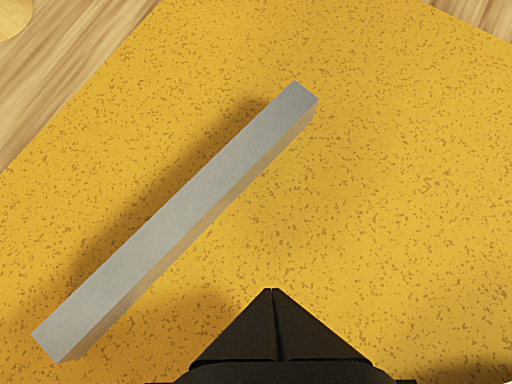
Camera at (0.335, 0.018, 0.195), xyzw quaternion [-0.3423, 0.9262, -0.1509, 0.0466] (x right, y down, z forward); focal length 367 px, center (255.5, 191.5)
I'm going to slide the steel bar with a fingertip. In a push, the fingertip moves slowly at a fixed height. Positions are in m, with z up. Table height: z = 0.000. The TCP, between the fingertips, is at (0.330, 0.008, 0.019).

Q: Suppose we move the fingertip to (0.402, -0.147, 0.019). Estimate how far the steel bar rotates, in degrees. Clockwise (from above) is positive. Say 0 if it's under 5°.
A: 0
